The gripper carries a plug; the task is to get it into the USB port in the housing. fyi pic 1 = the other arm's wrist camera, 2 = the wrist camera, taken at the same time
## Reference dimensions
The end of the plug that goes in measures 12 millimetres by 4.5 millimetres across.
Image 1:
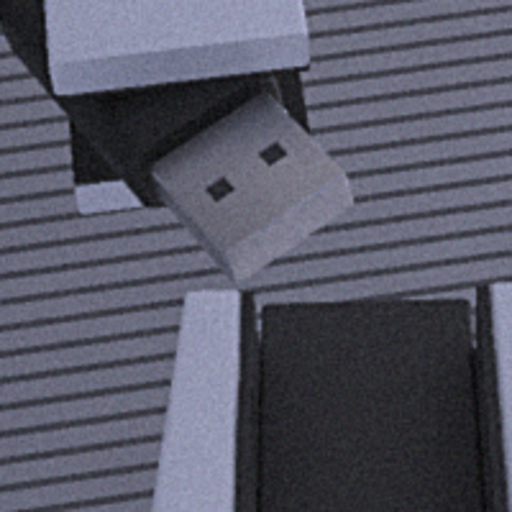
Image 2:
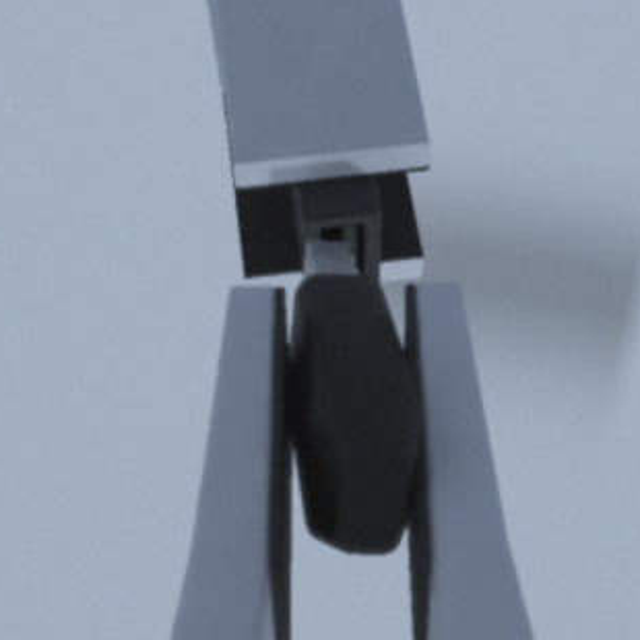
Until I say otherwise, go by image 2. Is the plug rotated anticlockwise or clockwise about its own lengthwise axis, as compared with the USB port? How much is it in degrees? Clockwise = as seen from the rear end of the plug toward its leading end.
Clockwise, 10.4°
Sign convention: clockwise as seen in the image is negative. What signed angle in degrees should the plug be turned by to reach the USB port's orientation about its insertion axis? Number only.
10.4
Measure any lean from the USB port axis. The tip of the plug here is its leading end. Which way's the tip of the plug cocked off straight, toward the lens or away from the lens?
Away
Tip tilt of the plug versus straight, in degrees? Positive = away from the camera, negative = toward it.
+34.1°
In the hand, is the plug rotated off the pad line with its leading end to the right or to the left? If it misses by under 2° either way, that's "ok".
Left
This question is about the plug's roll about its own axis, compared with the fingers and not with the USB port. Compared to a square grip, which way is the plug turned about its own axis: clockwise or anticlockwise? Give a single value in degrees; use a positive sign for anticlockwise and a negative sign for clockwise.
-6.9
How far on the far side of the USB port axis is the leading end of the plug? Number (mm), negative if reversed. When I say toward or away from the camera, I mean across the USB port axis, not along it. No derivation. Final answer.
-6.1
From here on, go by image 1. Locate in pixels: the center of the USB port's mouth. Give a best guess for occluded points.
(366, 332)
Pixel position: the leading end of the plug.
(291, 230)
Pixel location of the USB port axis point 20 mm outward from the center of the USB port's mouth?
(361, 149)
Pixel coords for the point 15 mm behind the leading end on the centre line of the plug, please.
(192, 122)
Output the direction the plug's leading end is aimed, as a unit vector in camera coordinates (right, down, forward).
[0.57, 0.55, -0.60]
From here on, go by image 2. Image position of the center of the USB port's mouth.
(342, 257)
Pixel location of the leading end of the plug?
(322, 294)
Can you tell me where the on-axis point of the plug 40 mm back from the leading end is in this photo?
(369, 492)
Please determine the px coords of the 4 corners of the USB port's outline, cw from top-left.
(319, 228), (365, 222), (364, 285), (321, 290)
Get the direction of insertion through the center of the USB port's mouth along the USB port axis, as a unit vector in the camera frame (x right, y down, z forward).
[-0.14, -0.77, 0.62]
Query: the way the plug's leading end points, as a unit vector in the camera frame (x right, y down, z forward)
[-0.12, -0.29, 0.95]
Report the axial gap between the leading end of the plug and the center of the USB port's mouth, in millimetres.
8.0 mm
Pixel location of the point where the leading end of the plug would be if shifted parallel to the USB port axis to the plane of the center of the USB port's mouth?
(312, 231)
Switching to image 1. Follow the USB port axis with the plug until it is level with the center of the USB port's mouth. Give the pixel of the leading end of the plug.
(290, 308)
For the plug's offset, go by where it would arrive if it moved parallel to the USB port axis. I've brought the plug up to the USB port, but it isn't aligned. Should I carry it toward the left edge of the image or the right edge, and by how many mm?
The right edge, 5.9 mm
